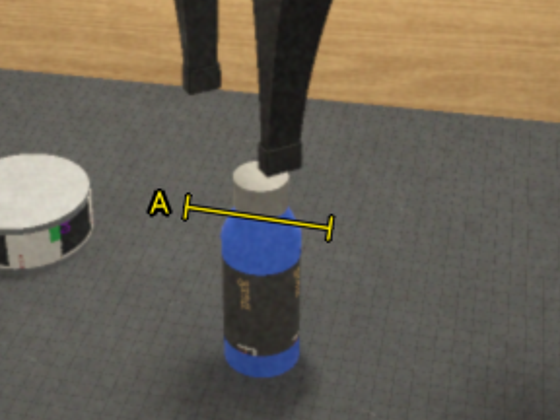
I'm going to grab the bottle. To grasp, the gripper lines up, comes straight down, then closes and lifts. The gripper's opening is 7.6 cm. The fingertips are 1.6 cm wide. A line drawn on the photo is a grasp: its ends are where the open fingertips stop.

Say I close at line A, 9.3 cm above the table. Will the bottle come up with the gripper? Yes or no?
Yes
